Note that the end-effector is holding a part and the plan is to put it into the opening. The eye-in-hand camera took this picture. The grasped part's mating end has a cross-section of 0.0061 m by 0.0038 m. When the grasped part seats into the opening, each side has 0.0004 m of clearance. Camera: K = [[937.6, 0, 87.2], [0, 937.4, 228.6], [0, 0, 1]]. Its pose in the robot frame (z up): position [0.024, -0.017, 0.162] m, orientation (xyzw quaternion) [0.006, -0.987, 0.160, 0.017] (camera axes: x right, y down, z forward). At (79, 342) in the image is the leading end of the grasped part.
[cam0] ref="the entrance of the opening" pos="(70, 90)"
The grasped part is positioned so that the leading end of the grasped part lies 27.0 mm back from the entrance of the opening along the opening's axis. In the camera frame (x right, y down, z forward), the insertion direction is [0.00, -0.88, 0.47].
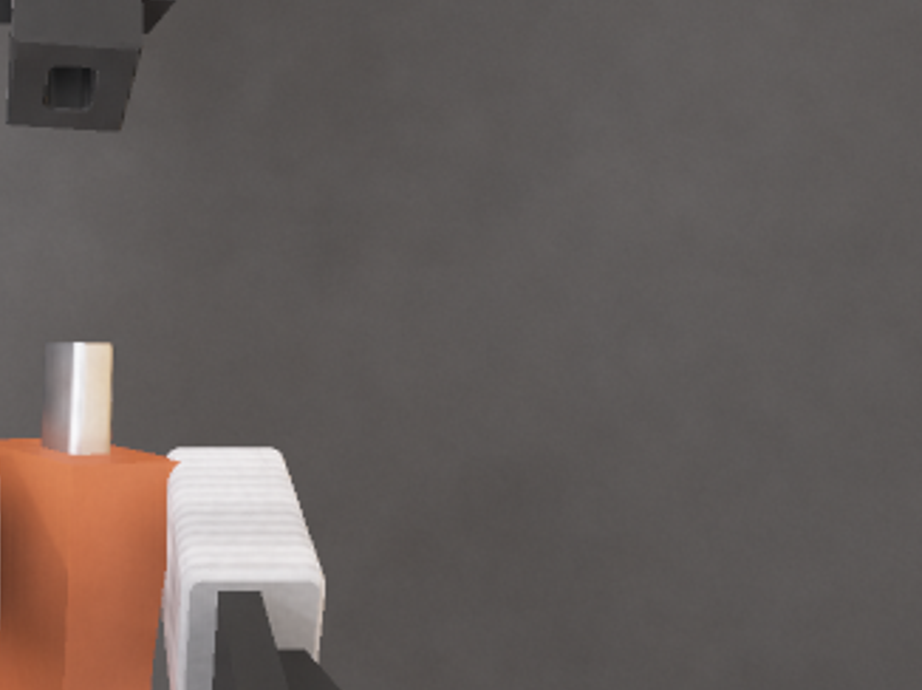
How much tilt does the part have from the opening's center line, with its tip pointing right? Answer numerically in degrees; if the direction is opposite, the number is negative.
2
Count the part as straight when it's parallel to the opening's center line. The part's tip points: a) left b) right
b
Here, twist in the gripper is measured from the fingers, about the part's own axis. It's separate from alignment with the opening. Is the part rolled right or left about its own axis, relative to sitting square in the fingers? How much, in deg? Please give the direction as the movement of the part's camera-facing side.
31 degrees right
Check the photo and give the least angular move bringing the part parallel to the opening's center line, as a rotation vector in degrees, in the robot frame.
[21, 0, 2]
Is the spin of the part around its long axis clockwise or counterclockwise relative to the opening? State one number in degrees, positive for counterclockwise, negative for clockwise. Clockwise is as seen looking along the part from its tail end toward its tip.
-25
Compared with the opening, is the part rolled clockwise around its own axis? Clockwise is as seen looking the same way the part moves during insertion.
yes
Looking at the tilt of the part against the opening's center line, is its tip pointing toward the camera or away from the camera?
toward
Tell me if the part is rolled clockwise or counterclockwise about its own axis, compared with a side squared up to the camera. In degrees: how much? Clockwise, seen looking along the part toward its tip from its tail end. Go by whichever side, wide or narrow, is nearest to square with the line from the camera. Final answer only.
31 degrees clockwise
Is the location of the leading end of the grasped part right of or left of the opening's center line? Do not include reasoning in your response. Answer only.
right
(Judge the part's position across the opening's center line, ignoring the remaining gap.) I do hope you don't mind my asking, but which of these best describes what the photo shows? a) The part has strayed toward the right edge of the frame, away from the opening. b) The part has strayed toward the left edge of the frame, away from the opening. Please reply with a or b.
a
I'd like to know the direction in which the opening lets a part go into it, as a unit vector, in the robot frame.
[0.00, -0.99, -0.16]
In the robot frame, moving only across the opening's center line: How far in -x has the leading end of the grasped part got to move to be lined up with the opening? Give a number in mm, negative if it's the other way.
-0.9
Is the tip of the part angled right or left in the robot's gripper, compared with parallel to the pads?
right
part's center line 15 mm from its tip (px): (71, 530)
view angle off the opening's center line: 54 degrees
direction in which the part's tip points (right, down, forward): [0.04, -0.99, 0.12]
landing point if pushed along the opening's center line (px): (80, 77)
